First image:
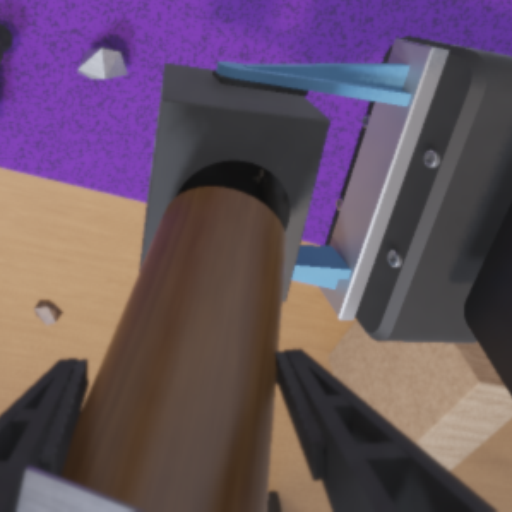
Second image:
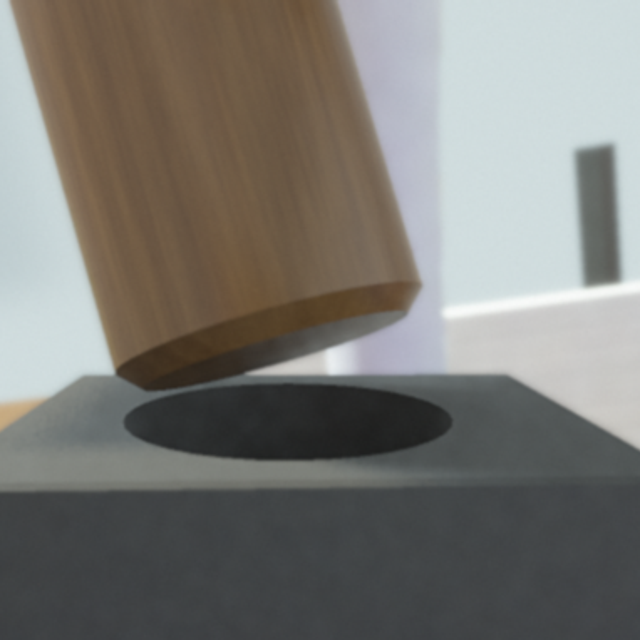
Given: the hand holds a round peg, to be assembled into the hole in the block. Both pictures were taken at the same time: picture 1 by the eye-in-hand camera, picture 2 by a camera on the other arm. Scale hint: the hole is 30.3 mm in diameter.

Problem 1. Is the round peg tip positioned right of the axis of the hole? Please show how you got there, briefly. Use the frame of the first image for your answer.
Tip at (224, 229), hole at (231, 215)
Gap along the axis ≈ 5.4 mm
Pushed straight in, it lands at (221, 218)
Its miss has a component of 10.1 px left
Scale that way ≈ 3.93 px/mm
Offset = 10.1 / 3.93 = 2.6 mm
=> no
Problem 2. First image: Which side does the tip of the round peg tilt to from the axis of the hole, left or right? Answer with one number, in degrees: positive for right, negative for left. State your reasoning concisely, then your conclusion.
Tip at (224, 229)
50 mm back along its center line: (164, 476)
If it were straight, that would be at (266, 436)
The difference has a component of 114.9 px left
At about 7.08 px/mm, that's 114.9 / 7.08 = 16.2 mm
Its back end leans asin(16.2 / 50) = 19° that way, so its tip points right
=> +19
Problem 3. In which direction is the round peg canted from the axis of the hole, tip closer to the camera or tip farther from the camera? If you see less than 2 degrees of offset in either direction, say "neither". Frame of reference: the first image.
closer
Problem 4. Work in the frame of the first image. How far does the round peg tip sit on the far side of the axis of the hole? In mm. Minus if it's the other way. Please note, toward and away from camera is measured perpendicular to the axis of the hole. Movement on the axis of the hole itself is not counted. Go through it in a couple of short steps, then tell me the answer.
The first image: tip at (224, 229), hole at (231, 215)
The second image: tip at (277, 353), hole at (289, 413)
Let g be the gap along the axis, d the offset away from the first image's camera, and s the offset to the right in the first image
s ≈ -2.6 mm
In the first image it looks 2.9 mm out along the axis: 0.52 g + 0.86 d + 0.02 s = 2.9
In the second image it looks 5.8 mm out along the axis: 0.97 g - 0.09 d - 0.22 s = 5.8
Solving: g = 5.4 mm, d = 0.2 mm
=> +0.2
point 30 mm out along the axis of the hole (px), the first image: (252, 297)
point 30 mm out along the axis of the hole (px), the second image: (289, 73)
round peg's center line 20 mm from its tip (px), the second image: (219, 155)
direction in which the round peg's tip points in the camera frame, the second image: [0.28, 0.96, -0.03]
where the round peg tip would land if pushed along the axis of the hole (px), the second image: (277, 408)
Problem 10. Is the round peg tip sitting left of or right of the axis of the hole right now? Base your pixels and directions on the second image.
left
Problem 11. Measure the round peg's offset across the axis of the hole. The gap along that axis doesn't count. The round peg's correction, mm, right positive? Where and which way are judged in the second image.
1.1 mm
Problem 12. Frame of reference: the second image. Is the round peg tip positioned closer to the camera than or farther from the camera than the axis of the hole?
farther
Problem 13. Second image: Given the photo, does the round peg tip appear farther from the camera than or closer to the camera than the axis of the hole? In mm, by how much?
2.3 mm farther
